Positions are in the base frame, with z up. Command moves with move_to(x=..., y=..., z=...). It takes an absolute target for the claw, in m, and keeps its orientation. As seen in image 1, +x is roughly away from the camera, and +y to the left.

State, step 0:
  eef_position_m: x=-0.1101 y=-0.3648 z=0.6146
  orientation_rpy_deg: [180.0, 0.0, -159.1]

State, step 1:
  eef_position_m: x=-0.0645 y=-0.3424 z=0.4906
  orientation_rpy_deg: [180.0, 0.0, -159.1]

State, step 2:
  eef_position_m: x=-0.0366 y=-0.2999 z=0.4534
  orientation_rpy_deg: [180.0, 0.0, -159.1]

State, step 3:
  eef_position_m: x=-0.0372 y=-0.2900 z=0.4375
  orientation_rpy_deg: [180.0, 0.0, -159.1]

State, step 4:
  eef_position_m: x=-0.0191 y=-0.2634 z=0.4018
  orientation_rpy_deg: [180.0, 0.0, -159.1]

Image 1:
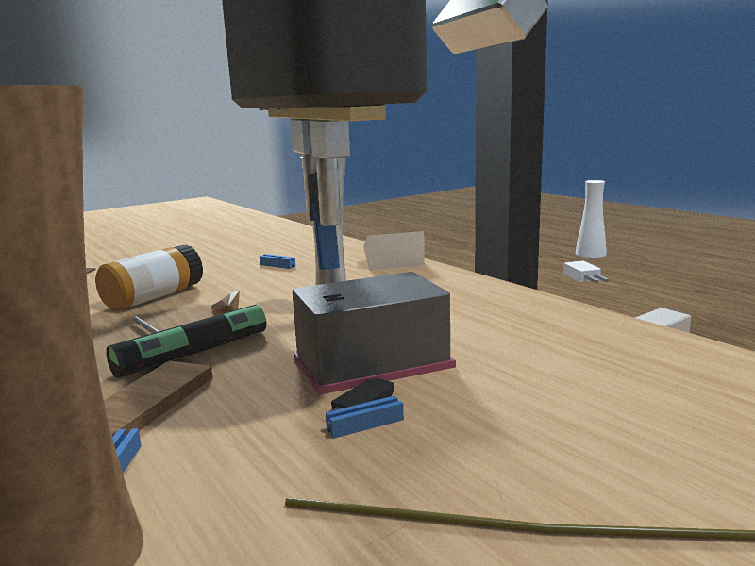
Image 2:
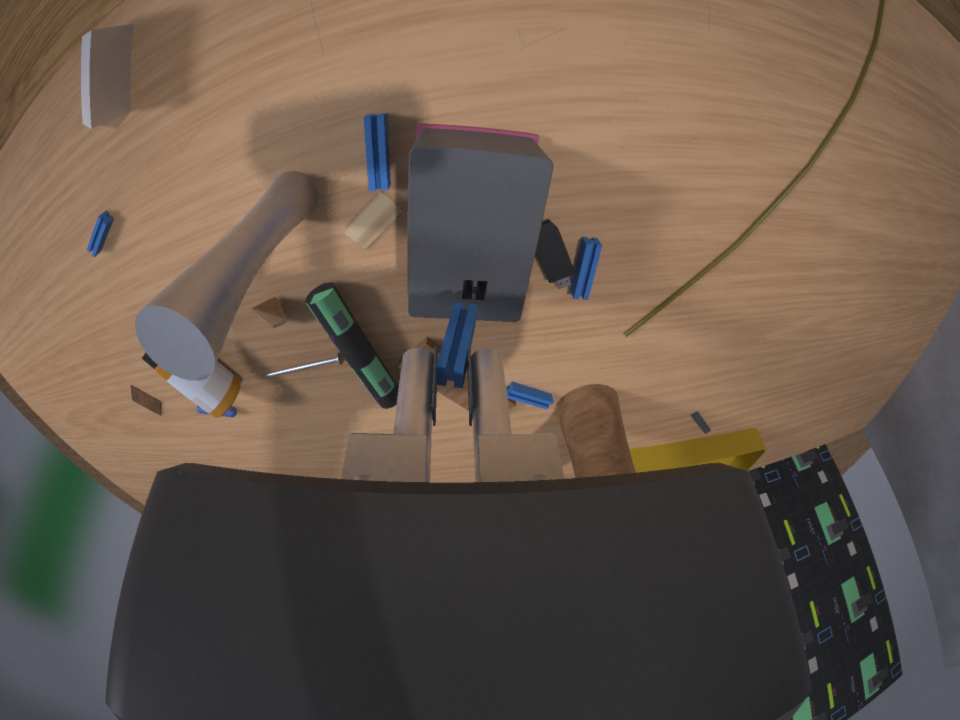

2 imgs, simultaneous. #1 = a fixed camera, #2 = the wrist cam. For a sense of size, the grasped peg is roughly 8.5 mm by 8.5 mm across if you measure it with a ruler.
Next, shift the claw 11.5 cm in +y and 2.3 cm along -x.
move_to(x=-0.0421, y=-0.1484, z=0.4018)
